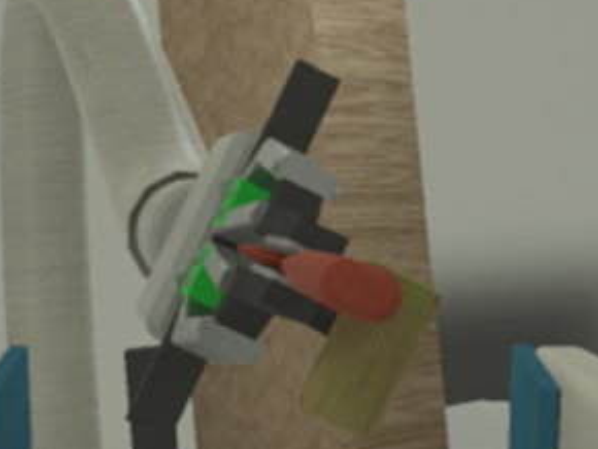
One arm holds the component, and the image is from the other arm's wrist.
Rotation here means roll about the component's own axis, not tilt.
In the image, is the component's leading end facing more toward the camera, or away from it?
toward
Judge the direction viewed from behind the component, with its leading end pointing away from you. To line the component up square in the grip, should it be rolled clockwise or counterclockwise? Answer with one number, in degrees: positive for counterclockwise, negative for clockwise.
6
